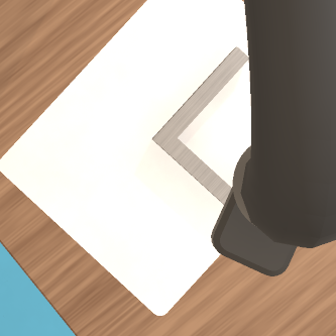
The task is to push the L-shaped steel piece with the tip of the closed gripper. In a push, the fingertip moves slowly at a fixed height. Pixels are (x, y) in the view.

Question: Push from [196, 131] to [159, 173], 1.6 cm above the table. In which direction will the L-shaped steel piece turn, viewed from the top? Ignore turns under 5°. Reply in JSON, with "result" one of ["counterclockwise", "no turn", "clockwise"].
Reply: {"result": "no turn"}
